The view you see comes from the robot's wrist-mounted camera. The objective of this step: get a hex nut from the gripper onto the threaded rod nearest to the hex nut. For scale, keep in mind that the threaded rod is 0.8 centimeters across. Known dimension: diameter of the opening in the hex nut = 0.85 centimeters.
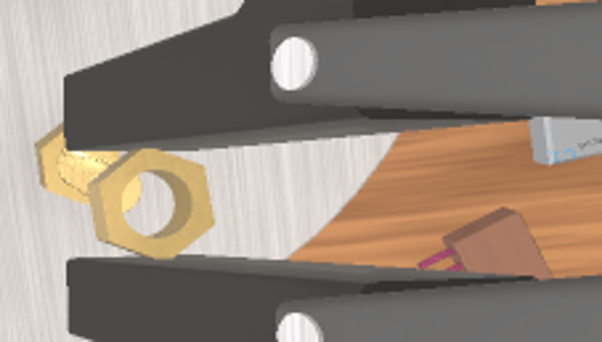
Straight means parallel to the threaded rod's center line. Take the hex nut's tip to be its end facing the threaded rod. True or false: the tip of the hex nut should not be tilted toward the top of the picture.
False
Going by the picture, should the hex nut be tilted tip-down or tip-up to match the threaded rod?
tip-up
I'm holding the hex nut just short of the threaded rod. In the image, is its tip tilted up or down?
Down
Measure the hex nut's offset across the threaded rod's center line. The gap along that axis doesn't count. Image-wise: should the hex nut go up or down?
Down
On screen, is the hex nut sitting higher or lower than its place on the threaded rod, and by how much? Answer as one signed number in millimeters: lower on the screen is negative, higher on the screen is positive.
+2 mm
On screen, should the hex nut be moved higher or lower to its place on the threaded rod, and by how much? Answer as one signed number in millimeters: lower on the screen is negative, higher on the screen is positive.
-2 mm
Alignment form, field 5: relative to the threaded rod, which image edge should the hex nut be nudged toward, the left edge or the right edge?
Right edge
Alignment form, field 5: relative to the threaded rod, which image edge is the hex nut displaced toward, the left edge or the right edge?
Left edge
